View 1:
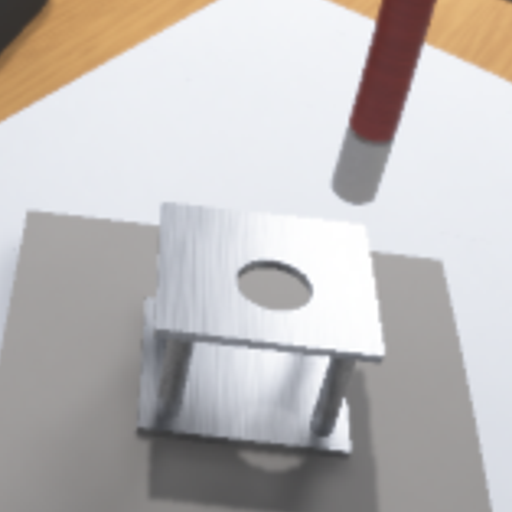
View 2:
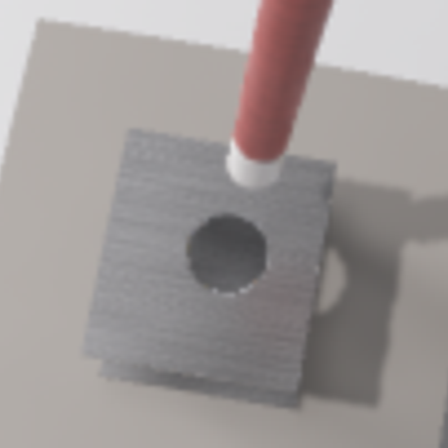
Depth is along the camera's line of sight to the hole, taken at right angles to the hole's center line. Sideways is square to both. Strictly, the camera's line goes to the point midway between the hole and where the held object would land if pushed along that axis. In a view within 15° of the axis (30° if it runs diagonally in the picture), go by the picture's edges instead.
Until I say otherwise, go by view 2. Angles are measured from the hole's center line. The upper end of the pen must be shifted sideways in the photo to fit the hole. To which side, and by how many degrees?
Left, 5°

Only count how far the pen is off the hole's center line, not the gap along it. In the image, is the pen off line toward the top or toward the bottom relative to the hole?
Toward the top

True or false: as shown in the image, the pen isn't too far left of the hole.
True
